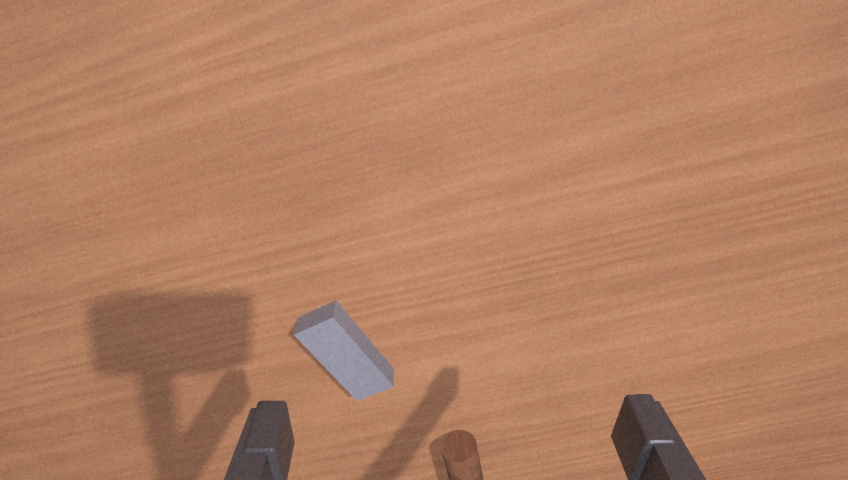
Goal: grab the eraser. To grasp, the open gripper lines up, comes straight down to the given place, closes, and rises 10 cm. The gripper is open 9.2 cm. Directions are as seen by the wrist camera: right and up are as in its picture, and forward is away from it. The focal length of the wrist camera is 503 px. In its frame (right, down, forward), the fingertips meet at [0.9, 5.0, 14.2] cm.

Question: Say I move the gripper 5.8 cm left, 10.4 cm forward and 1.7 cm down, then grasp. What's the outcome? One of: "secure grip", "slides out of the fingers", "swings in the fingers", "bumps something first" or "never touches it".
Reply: secure grip

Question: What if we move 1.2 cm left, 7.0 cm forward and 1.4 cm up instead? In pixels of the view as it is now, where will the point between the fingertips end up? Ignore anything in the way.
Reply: [415, 326]

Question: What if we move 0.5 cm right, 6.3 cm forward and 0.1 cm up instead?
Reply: [458, 361]

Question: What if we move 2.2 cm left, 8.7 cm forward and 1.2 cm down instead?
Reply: [395, 378]

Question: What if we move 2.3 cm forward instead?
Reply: [451, 393]
